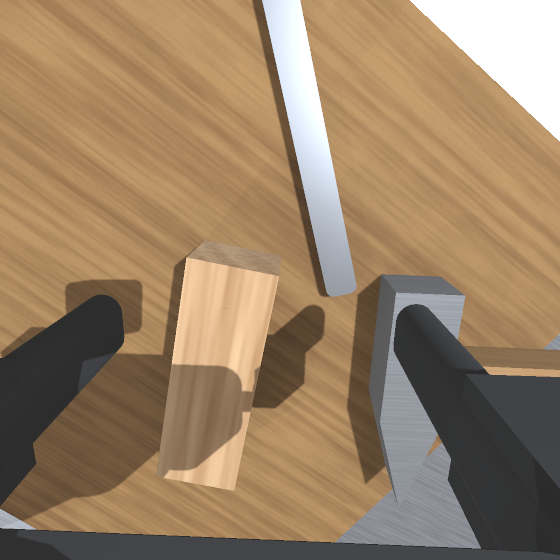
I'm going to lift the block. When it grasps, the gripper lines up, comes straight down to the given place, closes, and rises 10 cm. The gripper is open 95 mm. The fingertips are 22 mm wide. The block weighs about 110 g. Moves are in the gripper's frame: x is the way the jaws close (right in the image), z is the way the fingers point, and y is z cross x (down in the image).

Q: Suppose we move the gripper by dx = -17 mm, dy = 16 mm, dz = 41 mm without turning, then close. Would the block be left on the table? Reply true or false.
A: false
